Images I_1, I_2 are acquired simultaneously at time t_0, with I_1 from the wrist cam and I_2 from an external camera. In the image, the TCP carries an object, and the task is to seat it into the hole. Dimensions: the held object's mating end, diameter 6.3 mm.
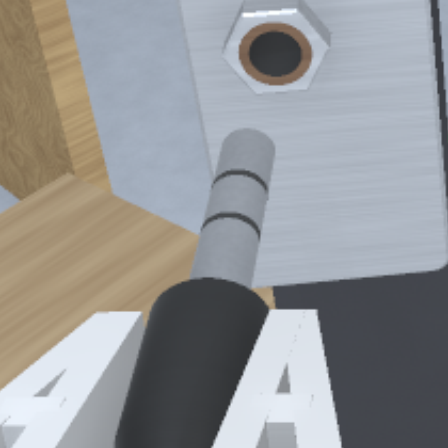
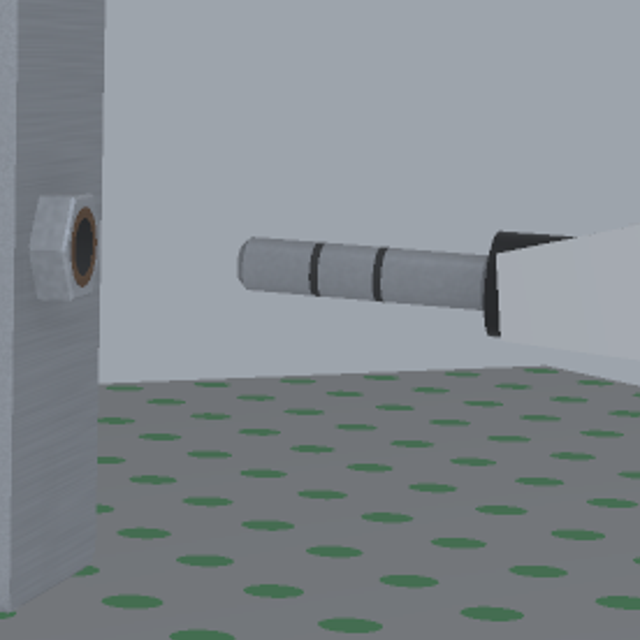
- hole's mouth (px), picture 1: (275, 54)
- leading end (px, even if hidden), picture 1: (249, 145)
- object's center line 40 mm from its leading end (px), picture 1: (195, 402)
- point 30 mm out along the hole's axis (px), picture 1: (255, 183)
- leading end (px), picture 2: (242, 262)
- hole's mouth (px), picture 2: (83, 246)
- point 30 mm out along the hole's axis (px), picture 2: (325, 257)
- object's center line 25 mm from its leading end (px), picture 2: (451, 280)
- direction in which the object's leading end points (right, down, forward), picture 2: [-0.92, -0.09, 0.38]
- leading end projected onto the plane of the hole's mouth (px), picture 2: (79, 255)
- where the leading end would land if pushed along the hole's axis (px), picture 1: (263, 61)
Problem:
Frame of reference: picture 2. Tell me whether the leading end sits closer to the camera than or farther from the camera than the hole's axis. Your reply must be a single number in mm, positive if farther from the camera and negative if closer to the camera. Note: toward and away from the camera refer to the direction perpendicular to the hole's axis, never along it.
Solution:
-1.6
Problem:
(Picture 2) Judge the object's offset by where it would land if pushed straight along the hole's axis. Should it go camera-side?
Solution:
No.
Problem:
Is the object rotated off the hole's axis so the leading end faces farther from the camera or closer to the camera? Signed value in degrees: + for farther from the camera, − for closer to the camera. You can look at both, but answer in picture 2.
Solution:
2
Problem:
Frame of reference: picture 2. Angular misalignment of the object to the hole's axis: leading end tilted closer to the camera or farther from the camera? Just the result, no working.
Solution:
farther
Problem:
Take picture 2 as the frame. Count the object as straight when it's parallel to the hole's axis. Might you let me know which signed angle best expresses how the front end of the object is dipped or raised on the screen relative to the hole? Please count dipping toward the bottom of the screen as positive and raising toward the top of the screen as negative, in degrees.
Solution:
-2°
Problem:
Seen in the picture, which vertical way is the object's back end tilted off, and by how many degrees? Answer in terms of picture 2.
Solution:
Down, 2°
